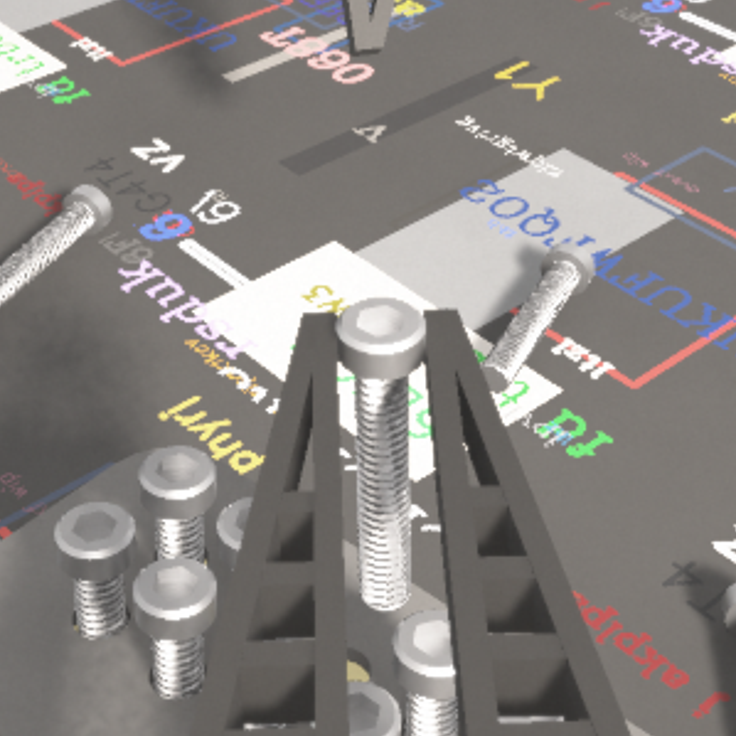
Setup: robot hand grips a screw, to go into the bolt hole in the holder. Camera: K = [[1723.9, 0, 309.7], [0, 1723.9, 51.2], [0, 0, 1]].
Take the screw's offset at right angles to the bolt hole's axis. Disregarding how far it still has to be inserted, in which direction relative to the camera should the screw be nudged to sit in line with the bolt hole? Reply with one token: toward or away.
toward
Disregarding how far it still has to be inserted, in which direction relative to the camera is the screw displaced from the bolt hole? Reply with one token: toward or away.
away
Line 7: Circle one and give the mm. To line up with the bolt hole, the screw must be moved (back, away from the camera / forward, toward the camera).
Forward, toward the camera, 1.6 mm
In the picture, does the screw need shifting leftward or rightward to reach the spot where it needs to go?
It needs shifting leftward.
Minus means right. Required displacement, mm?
4.8 mm
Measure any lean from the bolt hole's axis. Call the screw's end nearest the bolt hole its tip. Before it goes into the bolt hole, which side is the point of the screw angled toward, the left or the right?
It's angled toward the right.
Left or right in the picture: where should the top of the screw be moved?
Right
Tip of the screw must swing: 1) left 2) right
1
